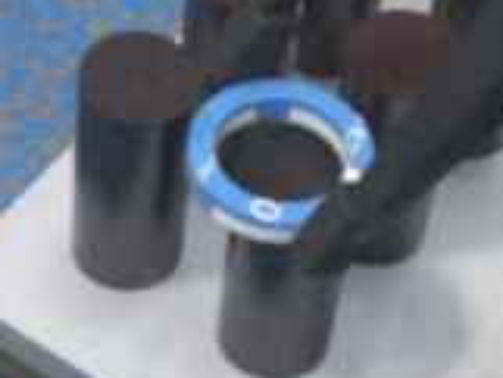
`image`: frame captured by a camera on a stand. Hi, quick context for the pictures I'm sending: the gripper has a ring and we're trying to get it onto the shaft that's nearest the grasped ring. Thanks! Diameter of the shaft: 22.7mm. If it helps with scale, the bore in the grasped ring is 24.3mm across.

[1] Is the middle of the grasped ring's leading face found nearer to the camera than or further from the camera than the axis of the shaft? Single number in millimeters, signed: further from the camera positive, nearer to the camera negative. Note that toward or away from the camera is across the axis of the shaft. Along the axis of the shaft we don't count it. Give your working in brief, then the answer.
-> Bottom at (277, 170), shaft at (300, 170)
Gap along the axis ≈ 2.0 mm
Pushed straight on, it lands at (276, 178)
Its miss has a component of 11.6 px nearer to the camera
Scale that way ≈ 4.29 px/mm
Offset = 11.6 / 4.29 = 2.7 mm
=> -2.7
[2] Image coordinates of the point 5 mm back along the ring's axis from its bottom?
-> (281, 151)
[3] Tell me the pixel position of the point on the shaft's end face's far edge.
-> (307, 122)
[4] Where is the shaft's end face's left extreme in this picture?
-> (238, 160)
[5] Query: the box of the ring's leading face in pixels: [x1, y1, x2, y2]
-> [186, 100, 369, 243]
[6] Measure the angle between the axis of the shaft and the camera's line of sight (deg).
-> 41°
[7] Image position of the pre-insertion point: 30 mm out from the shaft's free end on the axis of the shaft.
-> (320, 51)
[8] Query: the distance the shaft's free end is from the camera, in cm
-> 45.1 cm
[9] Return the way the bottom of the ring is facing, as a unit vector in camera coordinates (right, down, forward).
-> [-0.08, 0.50, 0.87]
